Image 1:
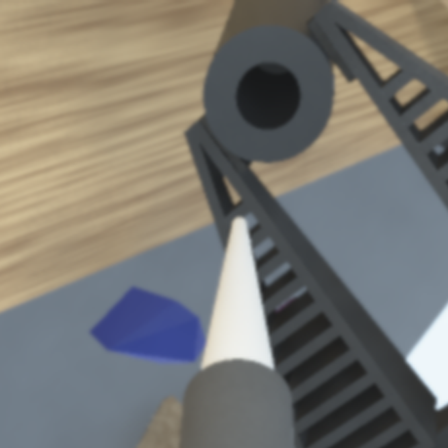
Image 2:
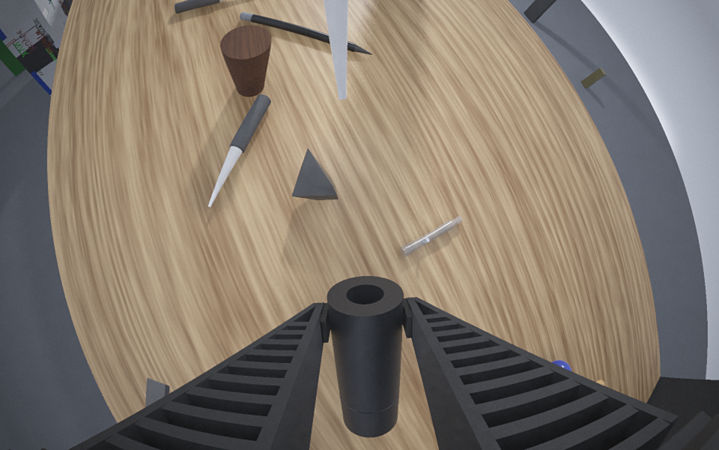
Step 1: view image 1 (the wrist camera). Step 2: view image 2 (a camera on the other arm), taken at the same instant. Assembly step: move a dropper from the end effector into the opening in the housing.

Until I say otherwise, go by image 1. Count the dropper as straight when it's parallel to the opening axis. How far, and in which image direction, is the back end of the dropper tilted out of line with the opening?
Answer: 4° to the right
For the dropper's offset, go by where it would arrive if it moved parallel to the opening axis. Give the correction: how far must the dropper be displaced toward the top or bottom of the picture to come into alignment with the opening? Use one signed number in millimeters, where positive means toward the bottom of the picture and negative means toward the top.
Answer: -3.9 mm
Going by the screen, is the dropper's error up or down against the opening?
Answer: The error is down on the screen.
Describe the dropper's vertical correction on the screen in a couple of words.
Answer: Move it up
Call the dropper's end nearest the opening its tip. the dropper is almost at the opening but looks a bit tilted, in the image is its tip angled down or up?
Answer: its tip is angled up.
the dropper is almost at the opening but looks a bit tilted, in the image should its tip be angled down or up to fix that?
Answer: its tip should be angled down.
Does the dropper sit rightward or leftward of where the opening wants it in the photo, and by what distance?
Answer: Leftward, 1.4 mm
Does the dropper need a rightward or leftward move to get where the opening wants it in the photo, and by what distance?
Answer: Rightward, 1.4 mm
